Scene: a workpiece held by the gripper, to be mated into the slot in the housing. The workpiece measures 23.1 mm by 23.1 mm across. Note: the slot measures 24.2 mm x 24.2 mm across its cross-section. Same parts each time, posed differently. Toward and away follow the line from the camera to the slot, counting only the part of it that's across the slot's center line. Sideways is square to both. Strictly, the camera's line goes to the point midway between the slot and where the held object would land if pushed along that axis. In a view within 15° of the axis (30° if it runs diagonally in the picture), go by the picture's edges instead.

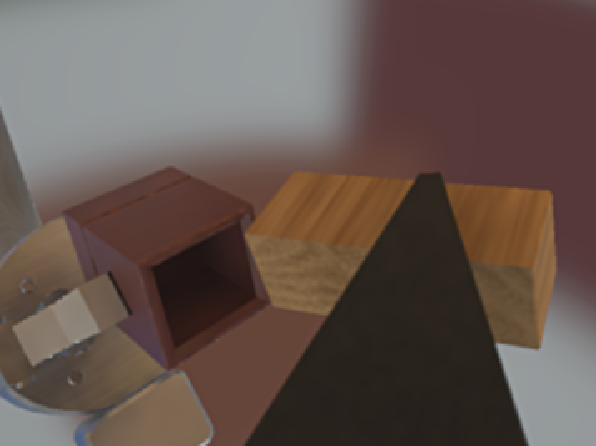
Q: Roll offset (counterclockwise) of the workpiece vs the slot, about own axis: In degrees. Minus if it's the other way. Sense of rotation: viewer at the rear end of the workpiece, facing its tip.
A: 10
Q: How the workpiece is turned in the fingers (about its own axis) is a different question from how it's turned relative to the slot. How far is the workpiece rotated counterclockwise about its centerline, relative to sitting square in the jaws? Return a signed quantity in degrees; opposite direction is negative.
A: 10
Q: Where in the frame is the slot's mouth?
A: (212, 286)

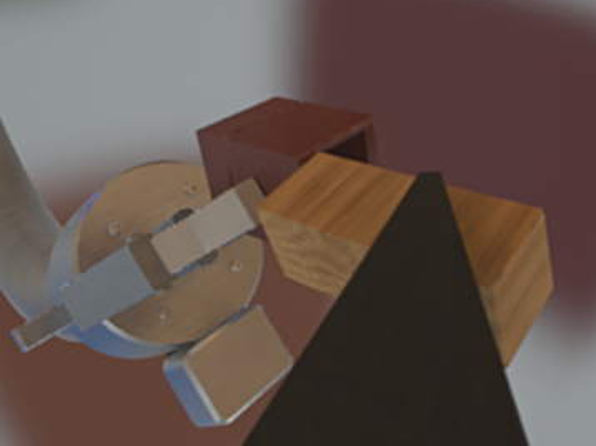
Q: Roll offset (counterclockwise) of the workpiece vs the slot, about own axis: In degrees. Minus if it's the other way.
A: 12
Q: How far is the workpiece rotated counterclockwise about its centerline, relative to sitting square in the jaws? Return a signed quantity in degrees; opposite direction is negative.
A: 12
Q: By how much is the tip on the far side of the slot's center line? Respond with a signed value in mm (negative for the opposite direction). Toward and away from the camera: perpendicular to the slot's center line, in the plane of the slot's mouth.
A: -14.7
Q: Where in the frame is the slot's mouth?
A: (347, 186)

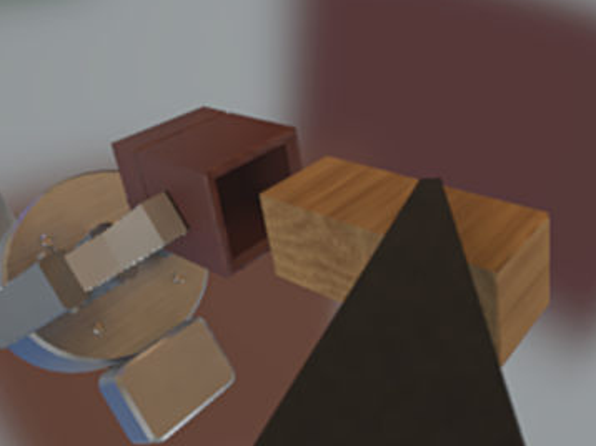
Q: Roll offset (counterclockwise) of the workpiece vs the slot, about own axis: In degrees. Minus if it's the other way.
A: 0
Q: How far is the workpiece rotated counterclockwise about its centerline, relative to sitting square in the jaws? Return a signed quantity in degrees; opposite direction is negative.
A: 0
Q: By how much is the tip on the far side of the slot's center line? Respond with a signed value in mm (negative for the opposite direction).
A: 0.0
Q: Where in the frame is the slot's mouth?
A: (264, 201)

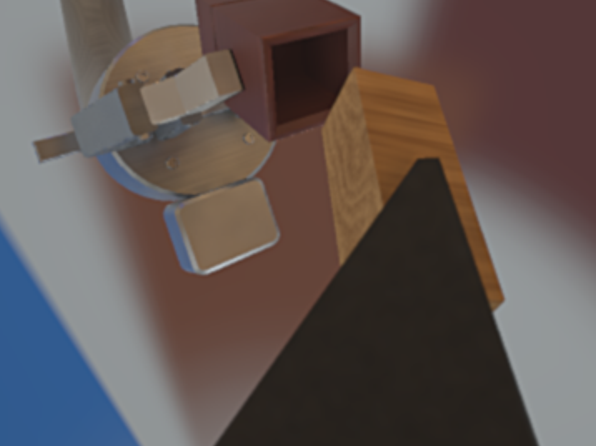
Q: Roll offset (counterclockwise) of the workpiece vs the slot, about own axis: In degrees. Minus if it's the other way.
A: -17
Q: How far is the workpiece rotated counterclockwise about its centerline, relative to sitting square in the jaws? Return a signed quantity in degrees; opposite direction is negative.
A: -27
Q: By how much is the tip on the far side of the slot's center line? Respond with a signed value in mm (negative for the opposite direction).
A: 7.1
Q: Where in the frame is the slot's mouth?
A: (316, 79)

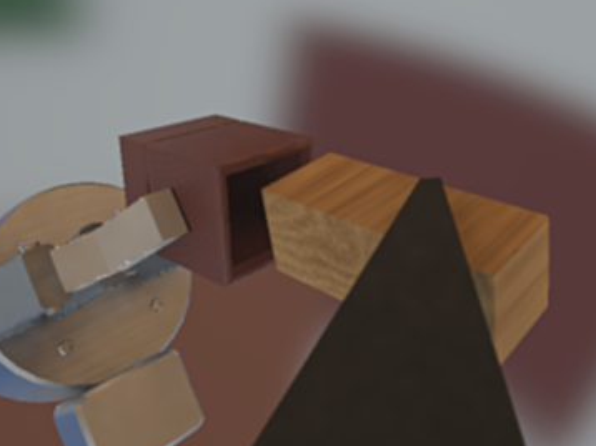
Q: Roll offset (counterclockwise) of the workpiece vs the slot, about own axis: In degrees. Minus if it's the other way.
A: 9
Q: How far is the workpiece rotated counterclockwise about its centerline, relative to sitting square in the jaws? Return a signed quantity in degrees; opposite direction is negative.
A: 0
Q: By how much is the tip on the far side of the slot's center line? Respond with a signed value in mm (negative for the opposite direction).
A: 4.6
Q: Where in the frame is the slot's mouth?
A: (272, 208)

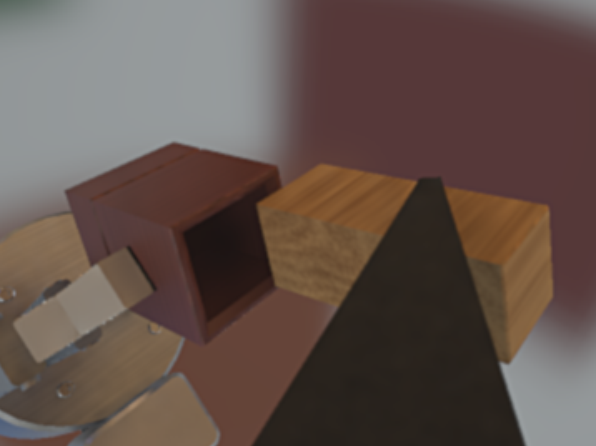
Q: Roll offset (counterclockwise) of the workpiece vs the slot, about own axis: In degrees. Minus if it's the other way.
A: 0
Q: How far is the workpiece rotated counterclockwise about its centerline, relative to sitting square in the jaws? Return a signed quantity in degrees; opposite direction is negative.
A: 0
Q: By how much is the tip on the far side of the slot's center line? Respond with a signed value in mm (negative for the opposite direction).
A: 13.7
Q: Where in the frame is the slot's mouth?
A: (243, 252)

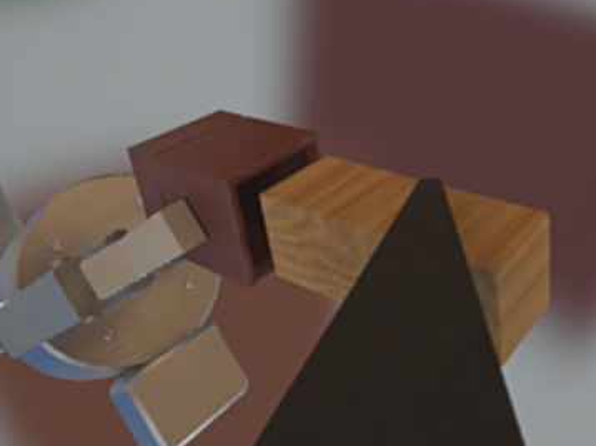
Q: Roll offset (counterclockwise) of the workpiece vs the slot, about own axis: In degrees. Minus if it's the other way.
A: 0
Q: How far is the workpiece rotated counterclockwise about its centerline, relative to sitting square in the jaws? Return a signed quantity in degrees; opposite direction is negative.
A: 0
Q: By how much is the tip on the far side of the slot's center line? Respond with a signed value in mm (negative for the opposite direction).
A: 0.0
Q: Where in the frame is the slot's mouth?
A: (285, 208)

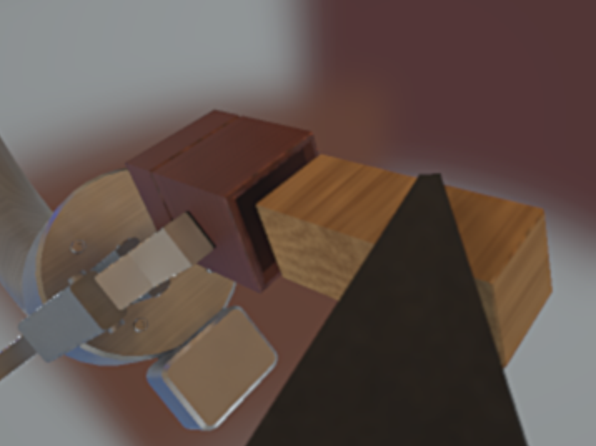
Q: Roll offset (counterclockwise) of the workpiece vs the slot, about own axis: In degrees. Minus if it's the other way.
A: 0
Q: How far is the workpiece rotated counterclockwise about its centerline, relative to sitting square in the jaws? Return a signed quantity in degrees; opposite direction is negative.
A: 8
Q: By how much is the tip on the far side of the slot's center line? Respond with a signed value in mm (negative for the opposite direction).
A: -0.4
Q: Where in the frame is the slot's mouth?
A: (288, 211)
